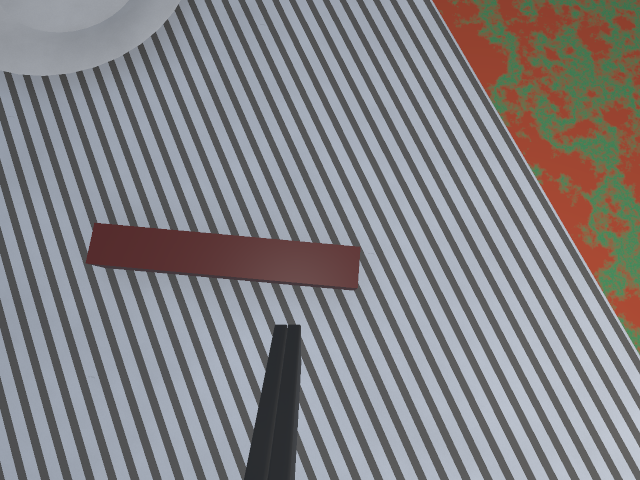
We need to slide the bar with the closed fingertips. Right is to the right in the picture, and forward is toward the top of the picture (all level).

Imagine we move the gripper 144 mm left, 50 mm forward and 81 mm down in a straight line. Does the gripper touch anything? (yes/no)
no
